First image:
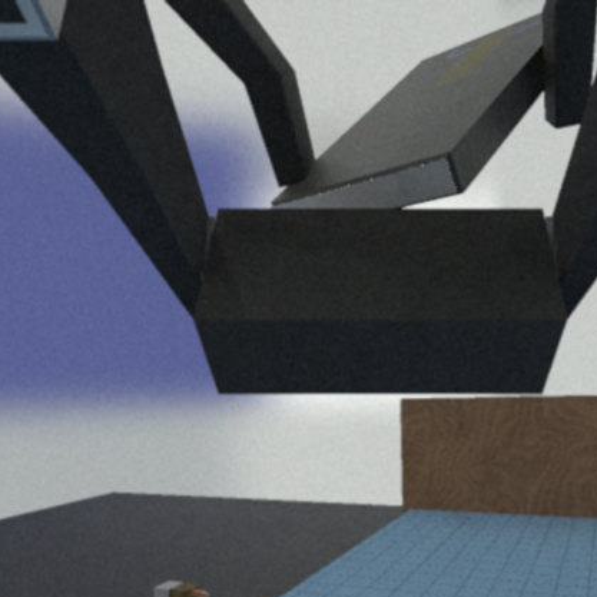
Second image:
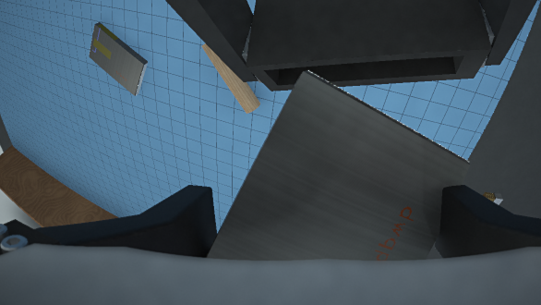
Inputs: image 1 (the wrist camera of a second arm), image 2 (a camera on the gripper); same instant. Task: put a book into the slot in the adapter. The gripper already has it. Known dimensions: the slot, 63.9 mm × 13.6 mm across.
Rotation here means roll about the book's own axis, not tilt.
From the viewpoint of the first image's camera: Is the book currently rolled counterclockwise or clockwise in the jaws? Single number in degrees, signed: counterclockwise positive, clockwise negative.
14
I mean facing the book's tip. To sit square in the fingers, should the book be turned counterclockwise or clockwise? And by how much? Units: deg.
14° clockwise
